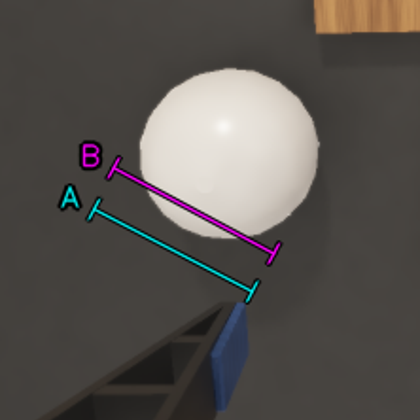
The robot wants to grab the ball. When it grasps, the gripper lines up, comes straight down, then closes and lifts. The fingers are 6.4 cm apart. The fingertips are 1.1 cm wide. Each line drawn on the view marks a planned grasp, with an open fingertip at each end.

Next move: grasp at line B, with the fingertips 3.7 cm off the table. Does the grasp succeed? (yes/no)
no
